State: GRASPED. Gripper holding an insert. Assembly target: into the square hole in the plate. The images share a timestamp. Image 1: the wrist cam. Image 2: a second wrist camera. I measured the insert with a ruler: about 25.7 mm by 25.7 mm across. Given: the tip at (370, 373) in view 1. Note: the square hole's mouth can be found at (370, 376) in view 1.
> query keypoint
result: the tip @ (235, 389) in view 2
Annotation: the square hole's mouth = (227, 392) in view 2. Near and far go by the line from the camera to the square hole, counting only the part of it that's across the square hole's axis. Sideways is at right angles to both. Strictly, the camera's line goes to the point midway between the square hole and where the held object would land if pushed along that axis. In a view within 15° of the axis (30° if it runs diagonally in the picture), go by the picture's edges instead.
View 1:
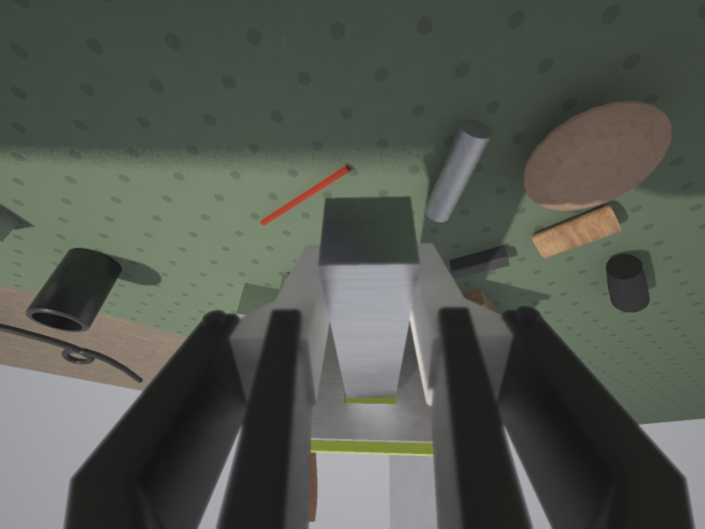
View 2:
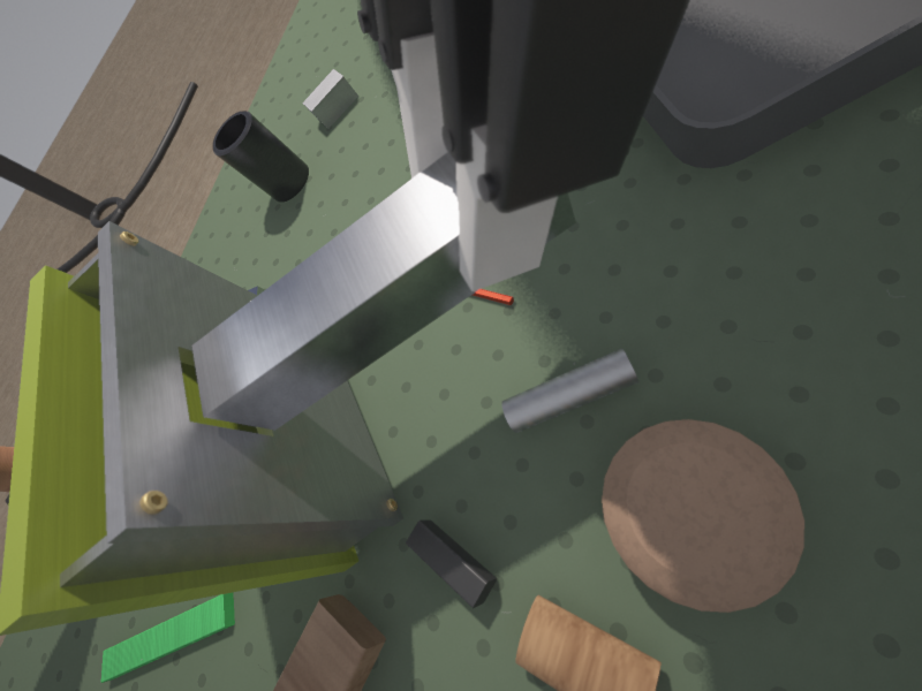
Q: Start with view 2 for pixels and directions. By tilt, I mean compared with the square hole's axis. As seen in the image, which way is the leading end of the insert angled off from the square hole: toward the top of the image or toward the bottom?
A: top
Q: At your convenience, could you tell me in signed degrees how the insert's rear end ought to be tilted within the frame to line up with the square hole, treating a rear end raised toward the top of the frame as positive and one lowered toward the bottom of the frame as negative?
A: +4°
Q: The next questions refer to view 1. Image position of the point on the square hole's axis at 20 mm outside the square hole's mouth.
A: (368, 364)
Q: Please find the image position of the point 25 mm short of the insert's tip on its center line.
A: (370, 356)
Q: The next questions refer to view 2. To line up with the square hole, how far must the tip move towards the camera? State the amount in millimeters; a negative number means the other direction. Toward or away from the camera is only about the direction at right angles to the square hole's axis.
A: 0.7
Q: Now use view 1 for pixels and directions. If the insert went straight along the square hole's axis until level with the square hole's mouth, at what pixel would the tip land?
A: (370, 375)
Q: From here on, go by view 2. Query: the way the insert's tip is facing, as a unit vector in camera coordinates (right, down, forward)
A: [-0.82, 0.55, 0.15]
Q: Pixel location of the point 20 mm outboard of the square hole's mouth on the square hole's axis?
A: (272, 354)
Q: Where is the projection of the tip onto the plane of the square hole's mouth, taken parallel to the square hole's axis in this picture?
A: (230, 393)
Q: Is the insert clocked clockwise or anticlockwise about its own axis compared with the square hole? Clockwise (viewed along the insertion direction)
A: anticlockwise
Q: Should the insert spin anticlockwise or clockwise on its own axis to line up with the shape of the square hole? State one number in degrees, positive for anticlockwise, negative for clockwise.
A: -2
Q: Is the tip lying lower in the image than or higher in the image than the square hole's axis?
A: lower
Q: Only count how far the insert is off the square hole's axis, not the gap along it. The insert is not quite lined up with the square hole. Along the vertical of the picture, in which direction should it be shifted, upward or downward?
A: Upward
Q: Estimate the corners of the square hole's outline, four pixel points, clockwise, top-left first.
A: (177, 346), (256, 371), (273, 436), (189, 421)
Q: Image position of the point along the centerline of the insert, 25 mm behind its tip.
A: (294, 346)
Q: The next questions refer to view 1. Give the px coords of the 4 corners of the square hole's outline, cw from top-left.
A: (347, 352), (395, 352), (396, 404), (344, 403)
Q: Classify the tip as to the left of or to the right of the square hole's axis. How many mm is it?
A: 0.2 mm right
